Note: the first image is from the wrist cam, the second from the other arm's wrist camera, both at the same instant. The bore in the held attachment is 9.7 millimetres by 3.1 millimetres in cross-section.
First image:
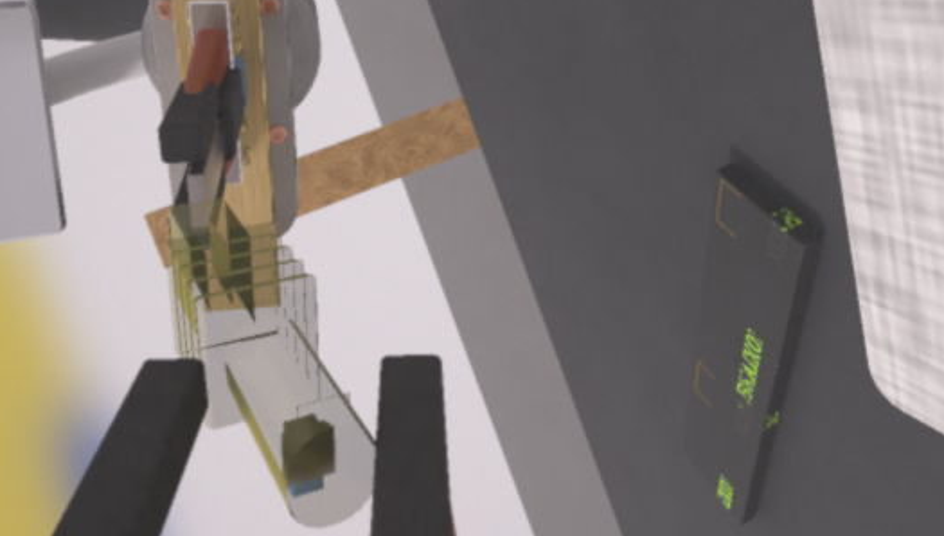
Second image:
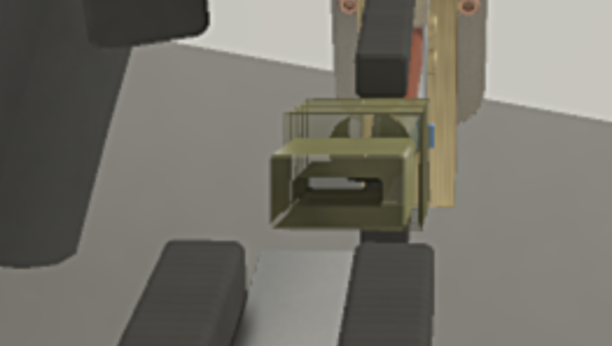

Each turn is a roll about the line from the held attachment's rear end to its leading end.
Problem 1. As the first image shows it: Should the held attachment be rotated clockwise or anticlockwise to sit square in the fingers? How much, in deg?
anticlockwise, 2 deg
